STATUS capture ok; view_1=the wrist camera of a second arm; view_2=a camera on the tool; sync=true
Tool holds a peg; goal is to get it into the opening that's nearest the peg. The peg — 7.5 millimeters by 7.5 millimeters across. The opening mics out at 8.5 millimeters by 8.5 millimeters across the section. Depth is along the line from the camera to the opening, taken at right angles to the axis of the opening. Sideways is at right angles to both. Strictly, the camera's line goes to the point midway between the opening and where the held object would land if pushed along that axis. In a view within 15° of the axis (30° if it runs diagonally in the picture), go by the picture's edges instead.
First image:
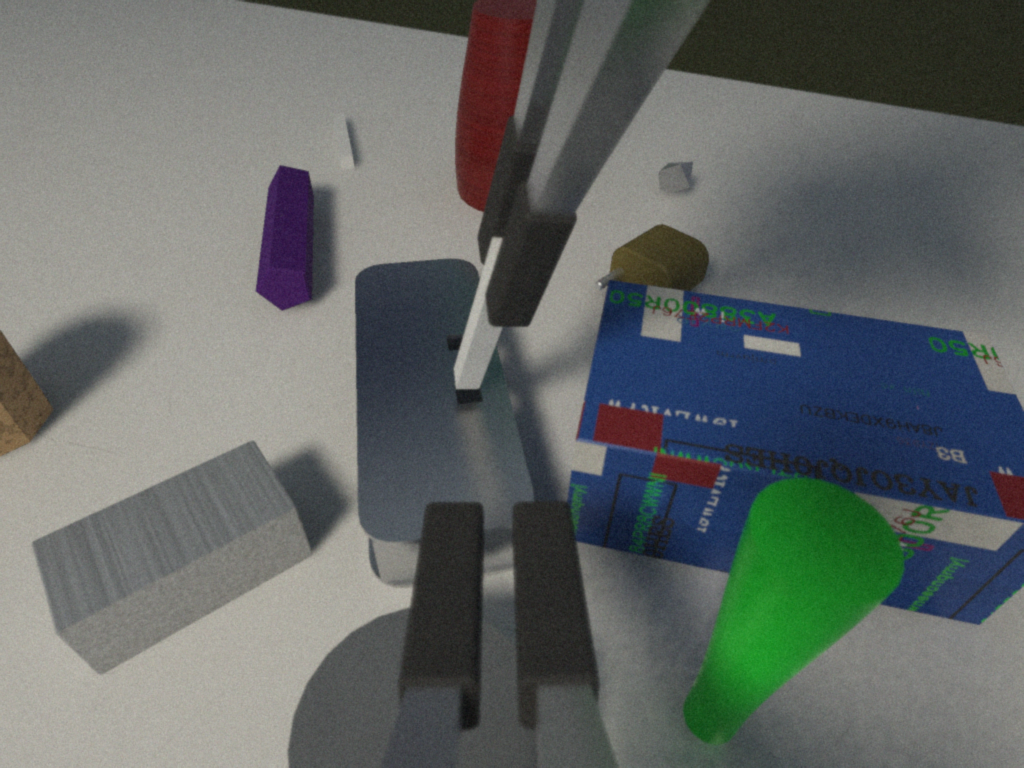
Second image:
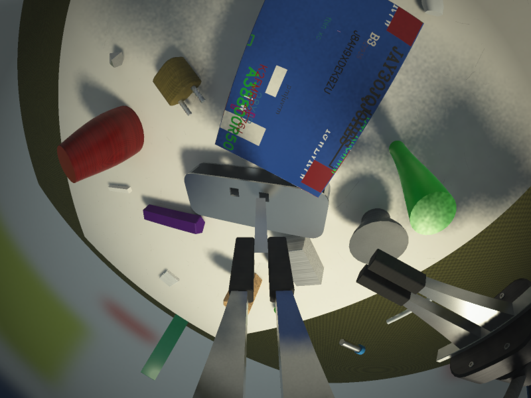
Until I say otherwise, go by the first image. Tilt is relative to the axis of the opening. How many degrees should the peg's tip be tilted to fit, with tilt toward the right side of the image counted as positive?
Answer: 10°
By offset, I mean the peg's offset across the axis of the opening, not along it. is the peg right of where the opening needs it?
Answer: no
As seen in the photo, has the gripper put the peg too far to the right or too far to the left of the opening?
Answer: It has put it too far to the left.
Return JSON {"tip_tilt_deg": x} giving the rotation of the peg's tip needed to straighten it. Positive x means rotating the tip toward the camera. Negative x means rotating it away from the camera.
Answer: {"tip_tilt_deg": 19}
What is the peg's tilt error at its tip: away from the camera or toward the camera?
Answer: The tip is off by 19° away from the camera.
